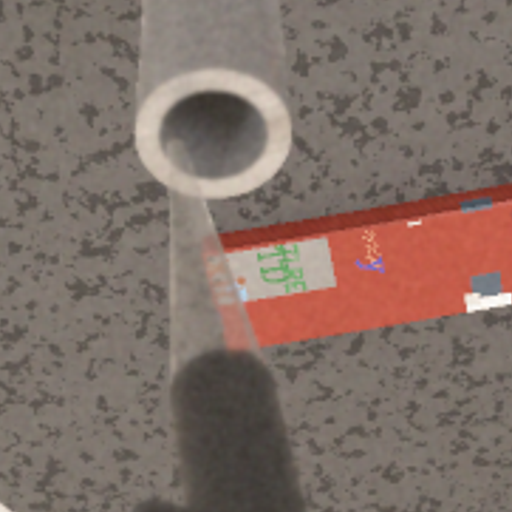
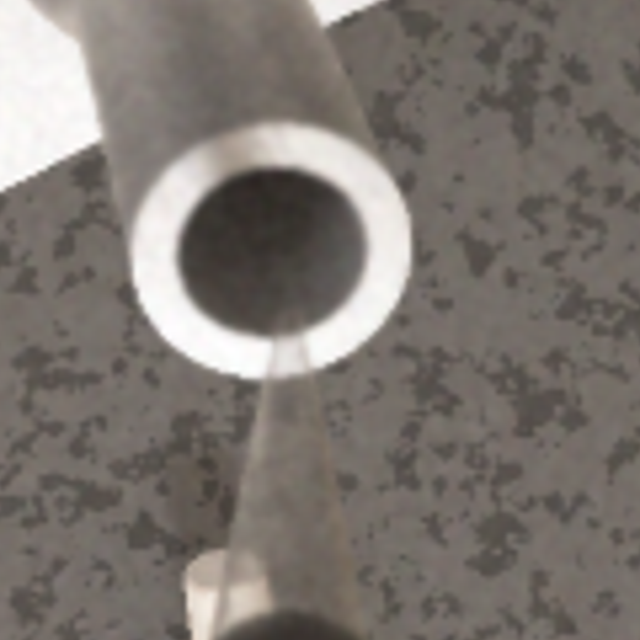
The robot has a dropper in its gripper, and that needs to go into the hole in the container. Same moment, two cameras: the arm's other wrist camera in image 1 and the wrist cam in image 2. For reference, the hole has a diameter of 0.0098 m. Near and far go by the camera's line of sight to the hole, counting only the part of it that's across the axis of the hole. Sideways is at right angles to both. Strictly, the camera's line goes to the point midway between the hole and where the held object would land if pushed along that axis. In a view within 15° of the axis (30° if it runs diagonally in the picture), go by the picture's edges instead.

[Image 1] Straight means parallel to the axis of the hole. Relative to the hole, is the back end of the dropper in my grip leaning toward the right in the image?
Yes
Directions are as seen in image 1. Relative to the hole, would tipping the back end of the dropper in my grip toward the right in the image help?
No
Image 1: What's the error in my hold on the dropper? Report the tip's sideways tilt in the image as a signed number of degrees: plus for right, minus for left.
-5°
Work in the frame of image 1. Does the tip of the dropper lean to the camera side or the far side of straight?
It leans to the far side, by 8°.
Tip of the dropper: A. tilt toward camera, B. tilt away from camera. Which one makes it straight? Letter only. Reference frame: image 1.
A
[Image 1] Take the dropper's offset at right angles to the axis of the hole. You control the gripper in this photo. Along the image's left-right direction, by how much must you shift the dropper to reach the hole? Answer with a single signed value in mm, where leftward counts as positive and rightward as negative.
-3.3 mm
